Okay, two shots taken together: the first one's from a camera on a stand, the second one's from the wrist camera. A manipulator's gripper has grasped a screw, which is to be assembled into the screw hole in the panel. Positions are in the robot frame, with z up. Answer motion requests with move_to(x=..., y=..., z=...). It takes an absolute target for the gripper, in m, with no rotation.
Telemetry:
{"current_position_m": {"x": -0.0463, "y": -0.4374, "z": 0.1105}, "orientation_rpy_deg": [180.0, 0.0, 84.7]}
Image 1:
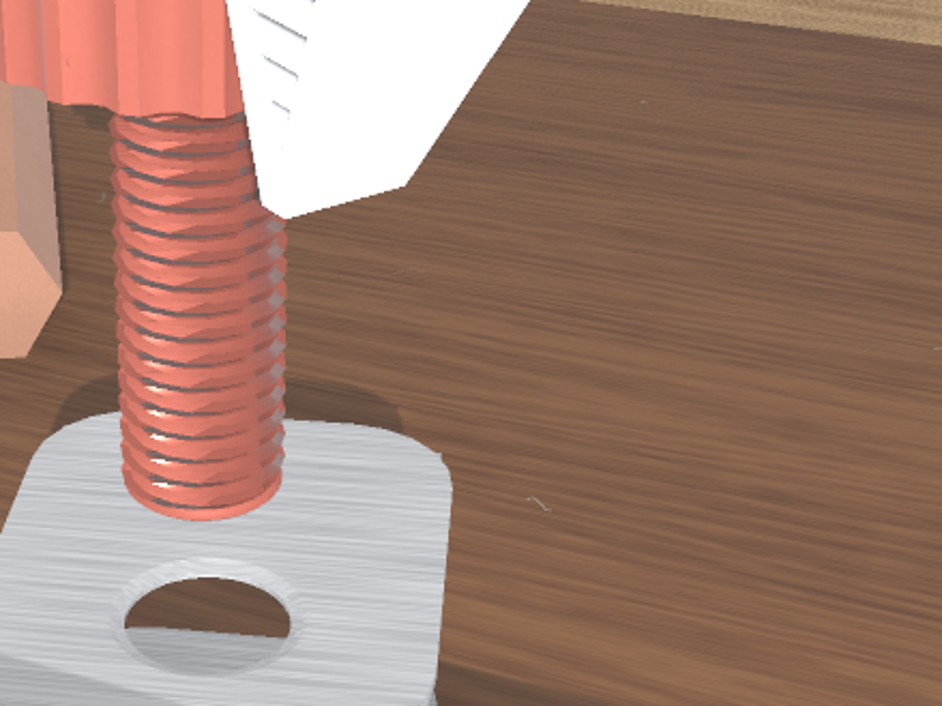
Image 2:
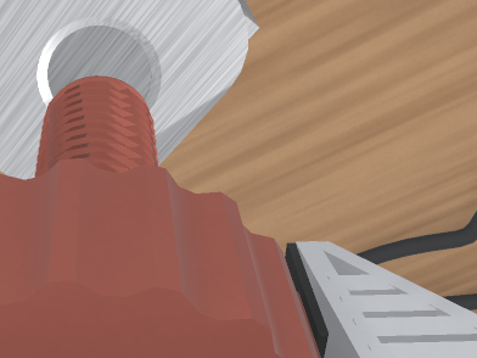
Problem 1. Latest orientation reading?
[180.0, 0.0, 84.7]
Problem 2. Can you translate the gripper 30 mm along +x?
move_to(x=-0.0163, y=-0.4374, z=0.1105)
